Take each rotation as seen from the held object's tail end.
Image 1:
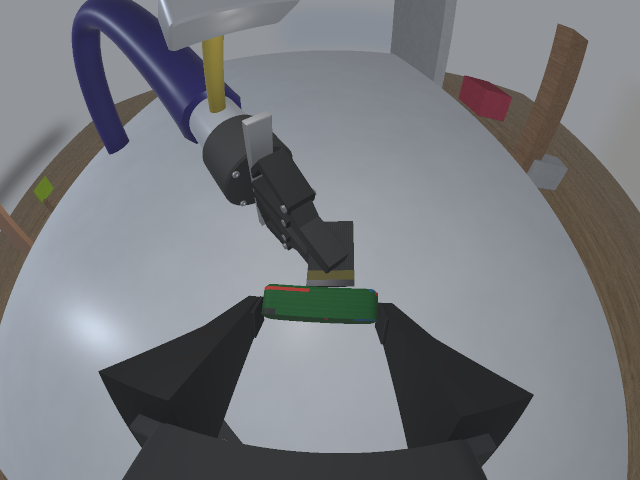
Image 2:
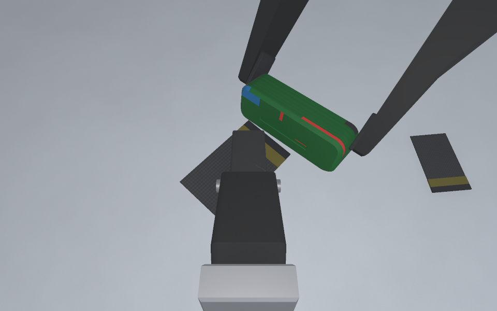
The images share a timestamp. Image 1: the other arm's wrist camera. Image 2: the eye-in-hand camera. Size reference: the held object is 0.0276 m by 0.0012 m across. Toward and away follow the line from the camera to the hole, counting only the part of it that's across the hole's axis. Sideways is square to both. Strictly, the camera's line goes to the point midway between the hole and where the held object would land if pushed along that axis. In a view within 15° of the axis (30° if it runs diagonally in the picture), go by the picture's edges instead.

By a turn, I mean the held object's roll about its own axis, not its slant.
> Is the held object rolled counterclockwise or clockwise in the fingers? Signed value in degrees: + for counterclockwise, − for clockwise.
-14
